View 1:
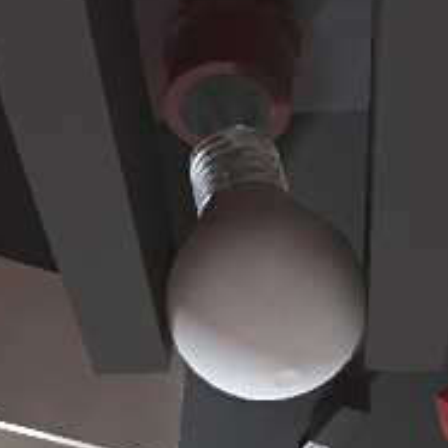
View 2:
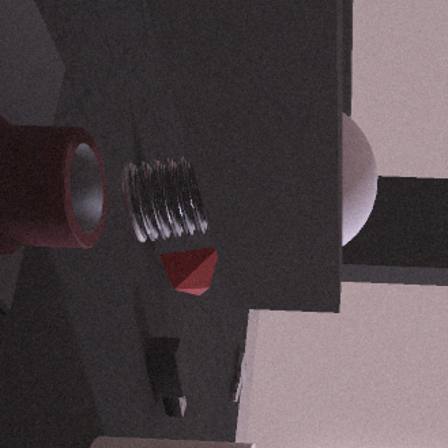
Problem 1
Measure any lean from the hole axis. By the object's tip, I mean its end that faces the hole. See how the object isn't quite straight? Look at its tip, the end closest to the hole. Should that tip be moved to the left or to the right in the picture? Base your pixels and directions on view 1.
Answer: Right
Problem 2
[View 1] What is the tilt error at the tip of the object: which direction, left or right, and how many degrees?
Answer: Left, 12.1°
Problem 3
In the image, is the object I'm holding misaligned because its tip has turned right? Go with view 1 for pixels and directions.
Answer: No
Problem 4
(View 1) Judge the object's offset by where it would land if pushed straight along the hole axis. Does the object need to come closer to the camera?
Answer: Yes.
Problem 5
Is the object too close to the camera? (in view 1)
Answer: No.
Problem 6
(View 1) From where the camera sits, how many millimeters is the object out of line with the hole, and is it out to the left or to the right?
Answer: 2.0 mm, to the right
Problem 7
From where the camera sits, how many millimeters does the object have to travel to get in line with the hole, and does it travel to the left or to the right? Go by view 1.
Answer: 2.0 mm, to the left
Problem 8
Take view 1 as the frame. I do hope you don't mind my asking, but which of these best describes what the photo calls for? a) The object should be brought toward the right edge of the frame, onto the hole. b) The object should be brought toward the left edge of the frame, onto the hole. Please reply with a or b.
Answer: b
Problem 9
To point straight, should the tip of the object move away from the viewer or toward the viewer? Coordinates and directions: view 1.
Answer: toward
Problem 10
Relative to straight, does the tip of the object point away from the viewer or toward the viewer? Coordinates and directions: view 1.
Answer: away
